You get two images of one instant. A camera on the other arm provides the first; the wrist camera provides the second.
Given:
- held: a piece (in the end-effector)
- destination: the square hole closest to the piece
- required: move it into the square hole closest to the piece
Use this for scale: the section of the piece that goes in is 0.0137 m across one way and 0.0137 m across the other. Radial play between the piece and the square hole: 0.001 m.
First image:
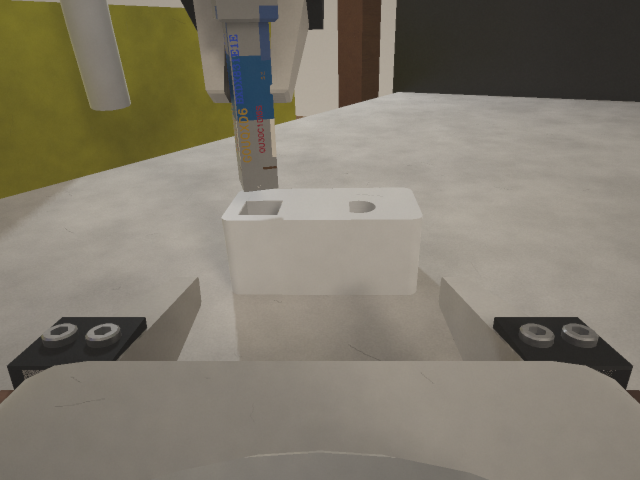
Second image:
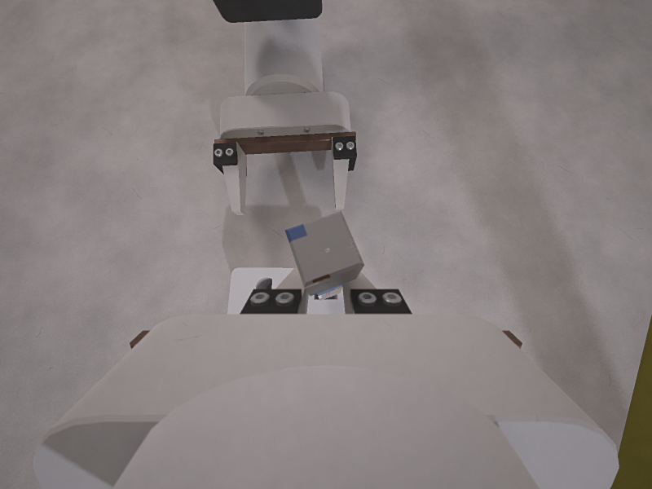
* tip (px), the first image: (258, 184)
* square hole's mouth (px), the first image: (261, 207)
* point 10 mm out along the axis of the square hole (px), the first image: (258, 184)
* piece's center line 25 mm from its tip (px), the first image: (253, 122)
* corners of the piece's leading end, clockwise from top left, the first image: (239, 180), (271, 176), (278, 188), (244, 192)
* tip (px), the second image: (326, 286)
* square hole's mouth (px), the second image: (325, 287)
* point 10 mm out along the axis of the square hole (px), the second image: (325, 286)
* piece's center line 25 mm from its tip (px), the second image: (325, 280)
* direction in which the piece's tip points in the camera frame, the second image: [0.01, 0.31, 0.95]
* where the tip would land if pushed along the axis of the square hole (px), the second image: (326, 287)
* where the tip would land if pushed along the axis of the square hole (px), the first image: (260, 207)

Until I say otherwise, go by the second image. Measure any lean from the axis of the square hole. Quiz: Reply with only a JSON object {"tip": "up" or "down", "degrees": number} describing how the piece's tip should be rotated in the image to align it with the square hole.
{"tip": "up", "degrees": 4}

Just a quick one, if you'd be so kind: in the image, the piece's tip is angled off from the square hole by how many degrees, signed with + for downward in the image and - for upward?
+4°

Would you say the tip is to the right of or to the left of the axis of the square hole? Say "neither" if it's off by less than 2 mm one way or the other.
neither

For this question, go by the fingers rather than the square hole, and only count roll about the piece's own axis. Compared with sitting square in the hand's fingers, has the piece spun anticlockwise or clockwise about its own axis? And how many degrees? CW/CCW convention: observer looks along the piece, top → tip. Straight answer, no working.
20° anticlockwise

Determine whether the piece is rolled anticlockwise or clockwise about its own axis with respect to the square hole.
anticlockwise

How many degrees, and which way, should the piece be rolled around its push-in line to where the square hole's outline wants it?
20° clockwise.

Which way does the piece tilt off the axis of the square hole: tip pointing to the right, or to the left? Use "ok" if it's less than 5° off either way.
ok

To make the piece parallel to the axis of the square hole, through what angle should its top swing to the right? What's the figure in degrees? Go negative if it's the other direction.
2
